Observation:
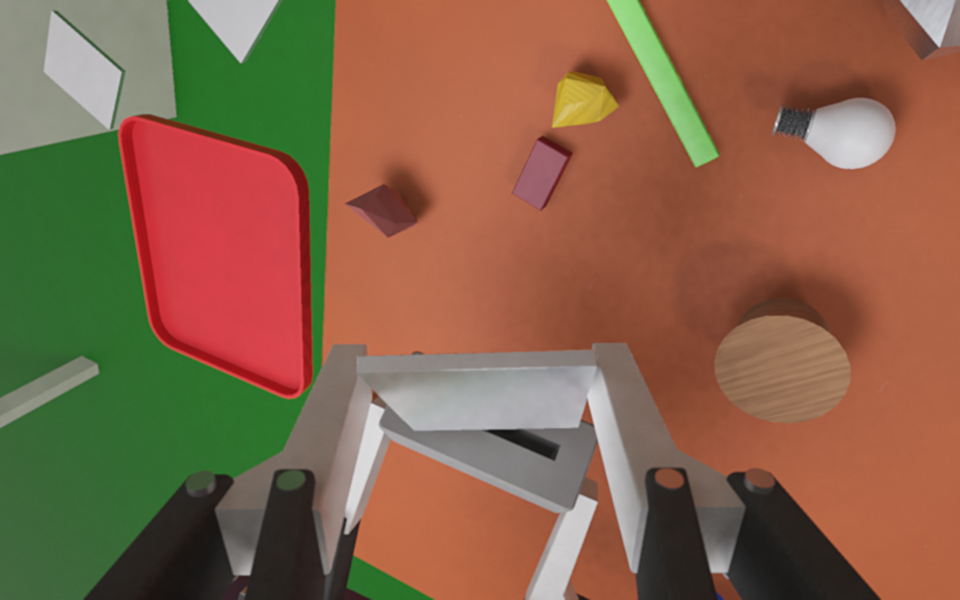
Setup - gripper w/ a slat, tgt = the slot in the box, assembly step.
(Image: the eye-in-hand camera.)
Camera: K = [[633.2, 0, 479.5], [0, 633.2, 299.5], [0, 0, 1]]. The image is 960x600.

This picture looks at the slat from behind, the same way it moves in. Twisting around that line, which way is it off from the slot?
Counterclockwise.
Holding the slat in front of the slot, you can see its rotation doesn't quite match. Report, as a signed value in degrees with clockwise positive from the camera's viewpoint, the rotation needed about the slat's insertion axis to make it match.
+23 degrees
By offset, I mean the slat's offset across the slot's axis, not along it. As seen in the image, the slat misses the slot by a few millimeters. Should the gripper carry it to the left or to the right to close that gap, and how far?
To the left, 4.4 mm
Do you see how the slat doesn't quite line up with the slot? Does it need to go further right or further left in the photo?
It needs to go further left.
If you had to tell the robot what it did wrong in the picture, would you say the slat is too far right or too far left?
I'd say it's too far right.
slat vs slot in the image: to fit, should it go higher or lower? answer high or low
high
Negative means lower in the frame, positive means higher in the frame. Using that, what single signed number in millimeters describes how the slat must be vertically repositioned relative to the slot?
+1.6 mm
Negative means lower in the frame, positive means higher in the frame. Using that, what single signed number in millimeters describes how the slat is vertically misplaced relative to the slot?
-1.6 mm
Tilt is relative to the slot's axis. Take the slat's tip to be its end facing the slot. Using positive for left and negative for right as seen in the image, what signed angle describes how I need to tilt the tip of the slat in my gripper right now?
5°
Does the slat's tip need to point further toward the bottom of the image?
No
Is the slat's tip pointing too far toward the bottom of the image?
Yes
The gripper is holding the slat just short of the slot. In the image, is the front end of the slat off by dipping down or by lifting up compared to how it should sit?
down
